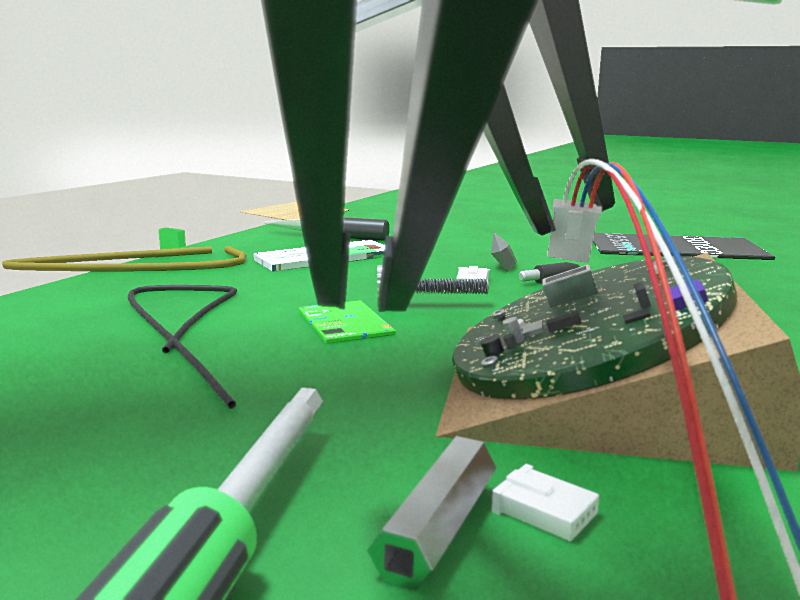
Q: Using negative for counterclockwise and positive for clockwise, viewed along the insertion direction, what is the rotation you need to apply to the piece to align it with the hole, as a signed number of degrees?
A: -7°
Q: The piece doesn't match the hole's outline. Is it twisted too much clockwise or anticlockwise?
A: clockwise
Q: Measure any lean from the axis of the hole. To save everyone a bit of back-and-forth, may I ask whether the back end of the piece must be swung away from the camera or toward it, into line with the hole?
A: Away
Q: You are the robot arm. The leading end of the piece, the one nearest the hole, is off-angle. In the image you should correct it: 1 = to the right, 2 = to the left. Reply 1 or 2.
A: 1
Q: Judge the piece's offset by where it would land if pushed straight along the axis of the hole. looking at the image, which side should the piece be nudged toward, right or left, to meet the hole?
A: left
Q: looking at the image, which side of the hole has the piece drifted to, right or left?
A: right
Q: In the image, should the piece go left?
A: Yes
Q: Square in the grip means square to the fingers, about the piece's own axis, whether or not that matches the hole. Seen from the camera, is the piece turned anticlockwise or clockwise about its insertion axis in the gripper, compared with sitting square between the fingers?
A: Clockwise
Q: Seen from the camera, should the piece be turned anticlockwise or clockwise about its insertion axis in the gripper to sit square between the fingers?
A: Anticlockwise
